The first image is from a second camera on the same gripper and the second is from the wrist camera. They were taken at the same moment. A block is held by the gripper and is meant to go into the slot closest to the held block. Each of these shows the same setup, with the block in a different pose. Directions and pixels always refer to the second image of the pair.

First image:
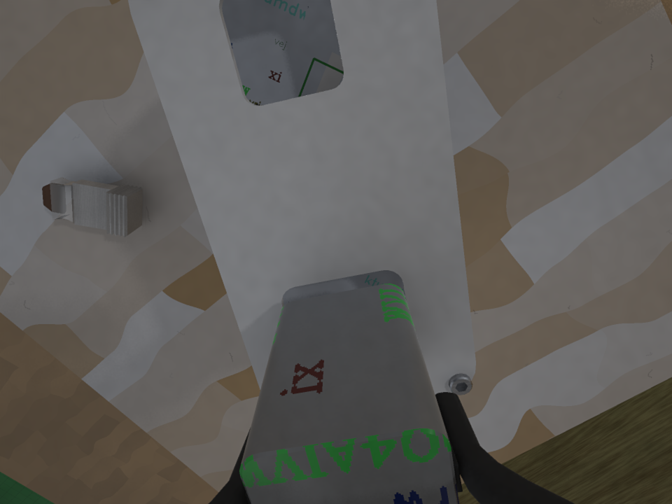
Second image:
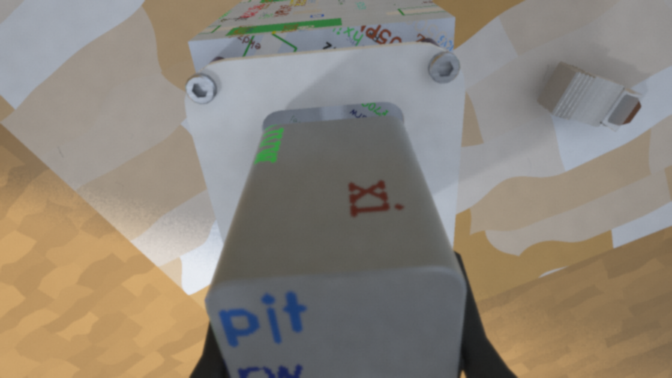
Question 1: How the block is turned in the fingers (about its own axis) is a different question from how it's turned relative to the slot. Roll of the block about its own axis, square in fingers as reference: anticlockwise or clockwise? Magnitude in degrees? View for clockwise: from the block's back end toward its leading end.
0°
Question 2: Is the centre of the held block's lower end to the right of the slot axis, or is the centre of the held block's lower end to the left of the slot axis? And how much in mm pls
0 mm
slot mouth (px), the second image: (336, 170)
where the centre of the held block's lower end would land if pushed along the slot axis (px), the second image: (336, 170)

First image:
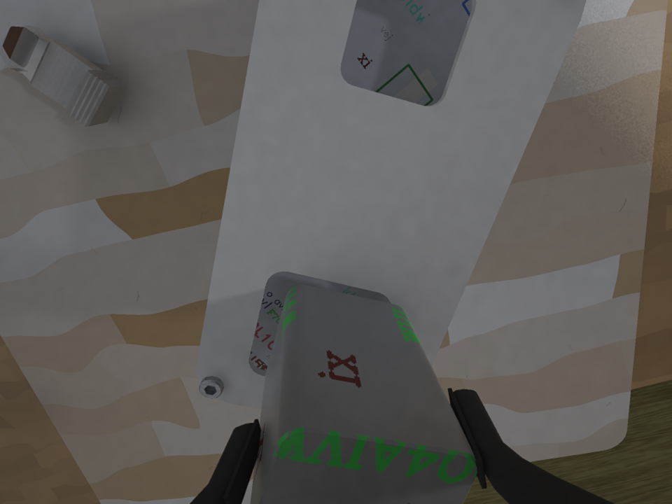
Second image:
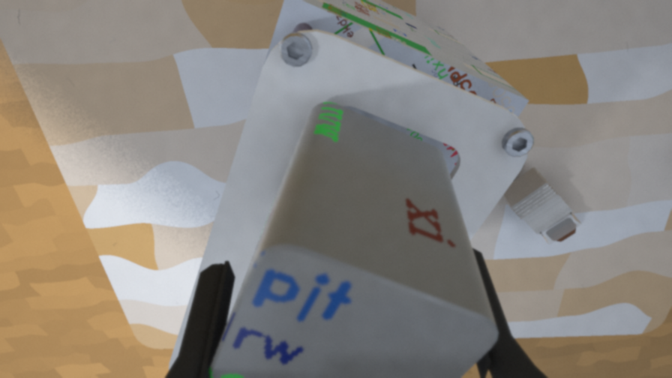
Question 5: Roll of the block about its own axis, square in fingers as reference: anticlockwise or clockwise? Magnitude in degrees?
28° clockwise
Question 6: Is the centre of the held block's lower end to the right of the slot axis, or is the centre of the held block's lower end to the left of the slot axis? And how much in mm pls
4 mm left
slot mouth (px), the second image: (372, 186)
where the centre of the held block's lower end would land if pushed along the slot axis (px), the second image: (355, 177)

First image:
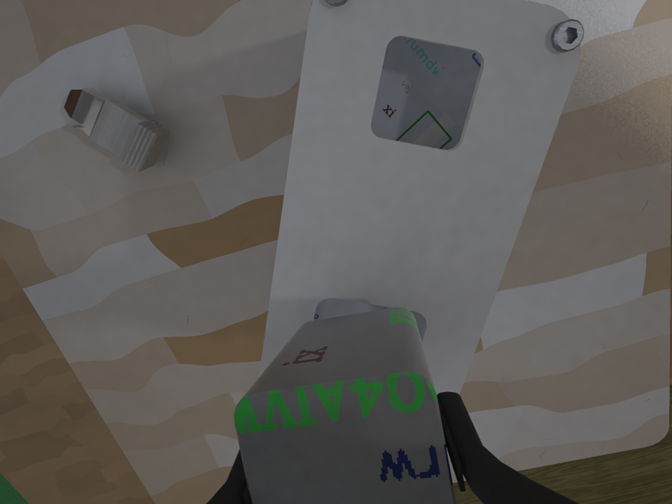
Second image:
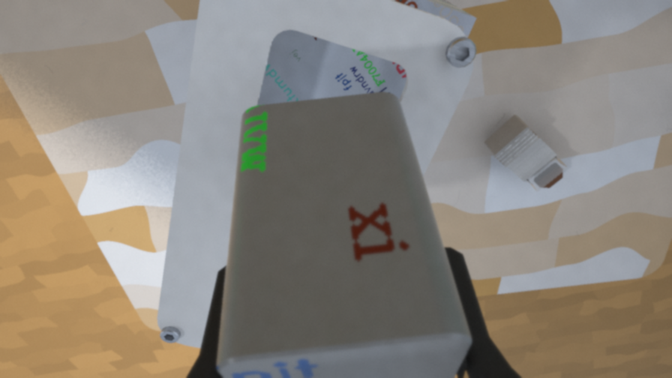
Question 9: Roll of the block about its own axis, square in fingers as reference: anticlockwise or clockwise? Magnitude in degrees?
0°
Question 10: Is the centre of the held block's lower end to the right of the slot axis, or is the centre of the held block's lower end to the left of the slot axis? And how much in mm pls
0 mm
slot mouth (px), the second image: (325, 113)
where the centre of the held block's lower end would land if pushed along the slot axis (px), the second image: (326, 129)

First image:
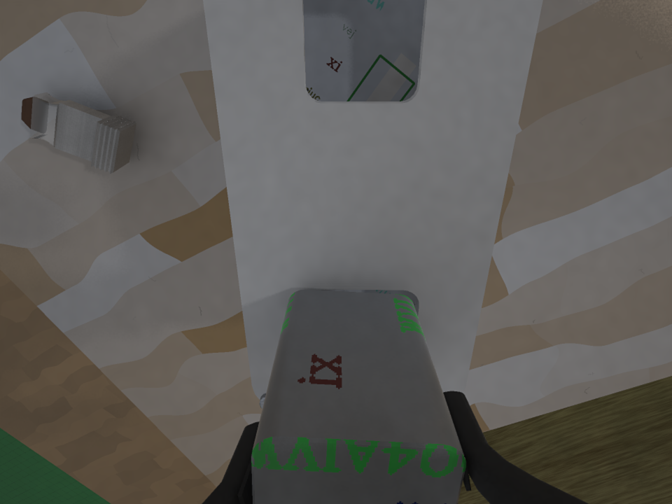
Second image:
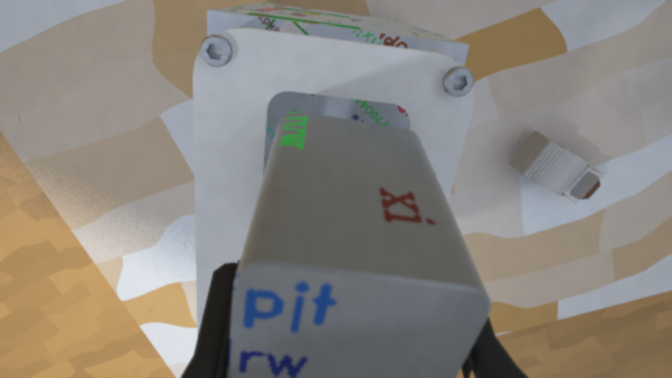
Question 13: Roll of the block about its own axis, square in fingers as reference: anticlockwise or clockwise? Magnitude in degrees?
15° clockwise
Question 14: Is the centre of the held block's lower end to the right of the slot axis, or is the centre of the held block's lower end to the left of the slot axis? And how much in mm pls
2 mm right
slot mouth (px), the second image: (333, 165)
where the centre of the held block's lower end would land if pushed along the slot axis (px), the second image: (339, 175)
